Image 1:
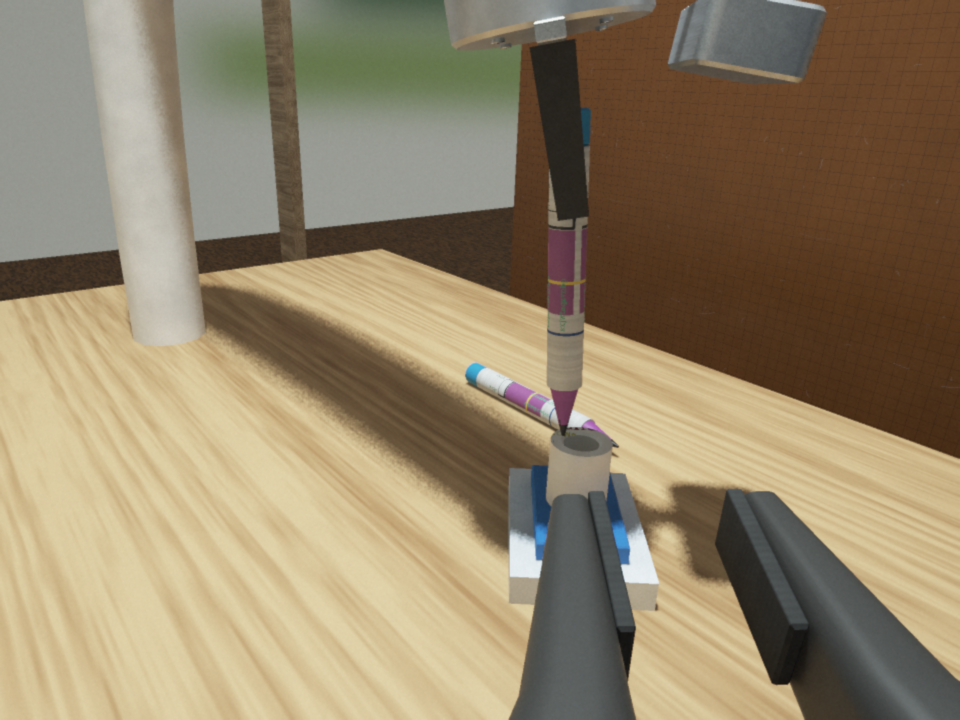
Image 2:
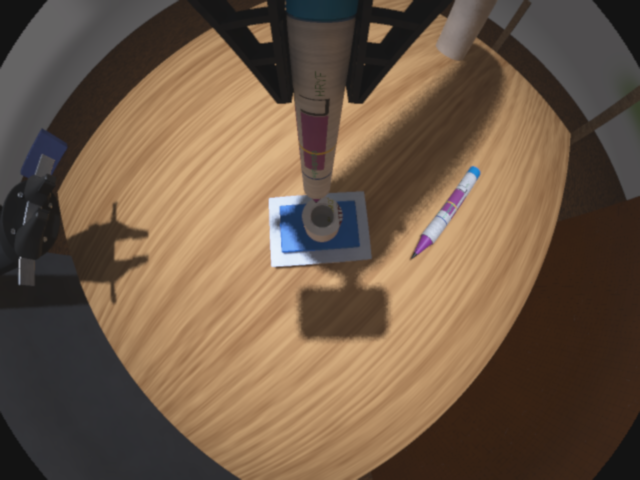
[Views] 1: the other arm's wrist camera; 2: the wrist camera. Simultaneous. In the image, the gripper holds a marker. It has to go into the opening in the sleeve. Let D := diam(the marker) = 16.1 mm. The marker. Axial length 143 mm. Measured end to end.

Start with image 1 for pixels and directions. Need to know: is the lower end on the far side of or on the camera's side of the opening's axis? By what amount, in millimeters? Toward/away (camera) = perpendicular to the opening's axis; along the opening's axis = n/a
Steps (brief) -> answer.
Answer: Image 1: lower end at (563, 435), opening at (581, 441)
Image 2: lower end at (316, 202), opening at (322, 215)
Let g be the gap along the axis, d the offset away from image 1's camera, and s the offset to the right in image 1
s ≈ -8.7 mm
In image 1 it looks 1.7 mm out along the axis: 0.88 g + 0.47 d + 0.01 s = 1.7
In image 2 it looks -4.7 mm across the axis (right is positive): 1.0 d - 0.01 s = -4.7
Solving: g = 4.6 mm, d = -4.8 mm
So: 4.8 mm to the camera's side
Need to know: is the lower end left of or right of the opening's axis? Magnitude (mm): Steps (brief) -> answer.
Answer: Lower end at (563, 435), opening at (581, 441)
Gap along the axis ≈ 4.6 mm
Pushed straight in, it lands at (562, 444)
Its miss has a component of 18.7 px left
Scale that way ≈ 2.15 px/mm
Offset = 18.7 / 2.15 = 8.7 mm
So: 8.7 mm left
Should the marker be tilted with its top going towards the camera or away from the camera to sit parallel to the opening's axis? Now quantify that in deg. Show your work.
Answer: Lower end at (563, 435)
50 mm back along its center line: (565, 333)
If it were straight, that would be at (571, 334)
The difference has a component of 0.7 px away from the camera
At about 0.76 px/mm, that's 0.7 / 0.76 = 0.9 mm
Its top leans asin(0.9 / 50) = 1° that way, so its lower end points towards the camera
So: 1 degree towards
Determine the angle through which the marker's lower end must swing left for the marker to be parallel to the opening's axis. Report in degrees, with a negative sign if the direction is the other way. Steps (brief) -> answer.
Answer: Lower end at (563, 435)
50 mm back along its center line: (565, 333)
If it were straight, that would be at (571, 334)
The difference has a component of 6.5 px left
At about 2.29 px/mm, that's 6.5 / 2.29 = 2.8 mm
Its top leans asin(2.8 / 50) = 3° that way, so its lower end points right
So: 3
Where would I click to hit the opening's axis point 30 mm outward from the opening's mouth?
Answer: (587, 383)
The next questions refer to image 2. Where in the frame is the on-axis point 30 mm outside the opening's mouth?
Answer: (322, 203)
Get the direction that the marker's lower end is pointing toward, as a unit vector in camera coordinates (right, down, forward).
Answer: [-0.02, 0.20, 0.98]
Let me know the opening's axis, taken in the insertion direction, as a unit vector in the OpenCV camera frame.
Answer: [0.00, 0.14, 0.99]
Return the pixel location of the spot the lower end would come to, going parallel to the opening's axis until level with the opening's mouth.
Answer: (316, 203)
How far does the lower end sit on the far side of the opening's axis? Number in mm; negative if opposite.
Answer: 9.0
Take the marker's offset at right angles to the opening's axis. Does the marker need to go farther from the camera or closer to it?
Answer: Closer to the camera, by 9.0 mm.
